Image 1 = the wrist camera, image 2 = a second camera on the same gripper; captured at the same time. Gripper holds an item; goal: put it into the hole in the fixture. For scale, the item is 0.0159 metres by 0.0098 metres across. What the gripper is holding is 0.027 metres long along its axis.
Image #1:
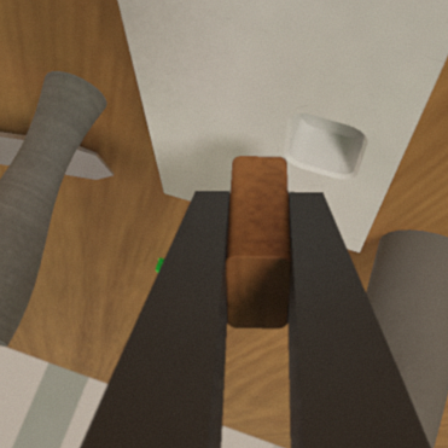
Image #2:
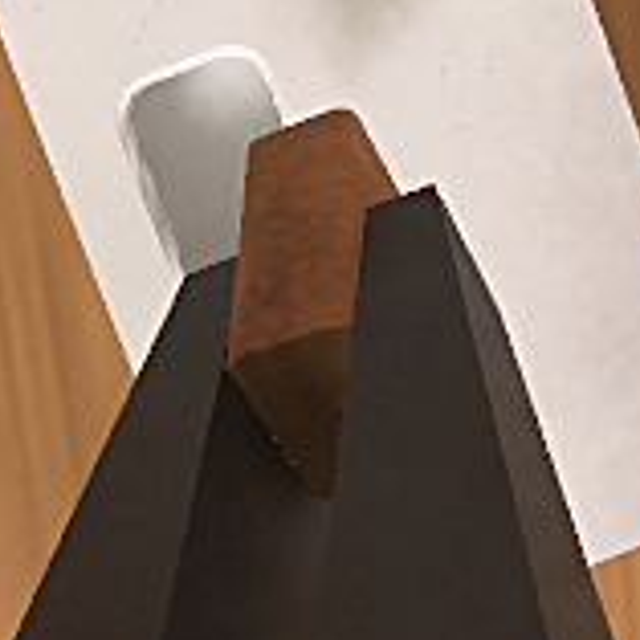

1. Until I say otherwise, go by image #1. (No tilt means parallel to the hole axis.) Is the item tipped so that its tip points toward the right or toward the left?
Its tip points toward the left.
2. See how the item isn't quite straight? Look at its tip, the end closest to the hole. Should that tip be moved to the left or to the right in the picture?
Right
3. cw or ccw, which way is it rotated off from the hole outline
ccw
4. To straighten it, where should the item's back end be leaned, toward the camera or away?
It should be leaned away from the camera.
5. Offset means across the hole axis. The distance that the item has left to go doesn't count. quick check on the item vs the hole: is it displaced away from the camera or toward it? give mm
toward the camera, 3.9 mm
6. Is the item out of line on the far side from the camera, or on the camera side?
On the camera side, 3.9 mm.
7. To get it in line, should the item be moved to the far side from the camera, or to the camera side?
To the far side from the camera, 3.9 mm.
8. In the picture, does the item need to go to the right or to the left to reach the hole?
It needs to go to the right.
